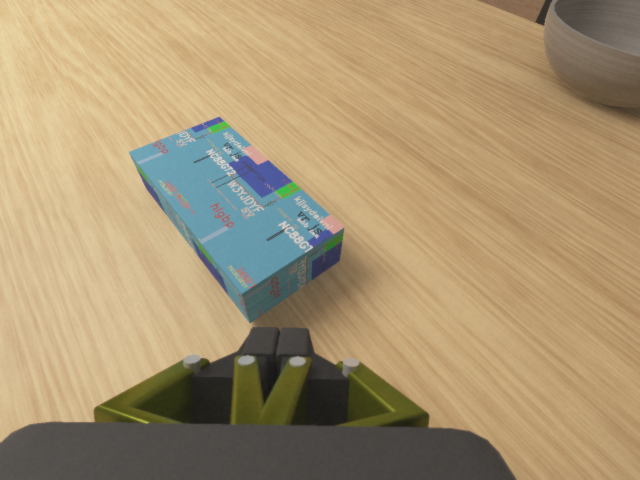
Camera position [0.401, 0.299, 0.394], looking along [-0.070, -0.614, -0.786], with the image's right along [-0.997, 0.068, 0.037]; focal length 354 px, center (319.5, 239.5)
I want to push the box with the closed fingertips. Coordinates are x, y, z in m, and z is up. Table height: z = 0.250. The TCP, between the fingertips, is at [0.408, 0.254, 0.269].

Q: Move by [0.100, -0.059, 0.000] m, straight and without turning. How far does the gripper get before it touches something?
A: All the way

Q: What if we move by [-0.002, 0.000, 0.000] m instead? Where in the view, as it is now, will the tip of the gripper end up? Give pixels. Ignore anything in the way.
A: [285, 356]
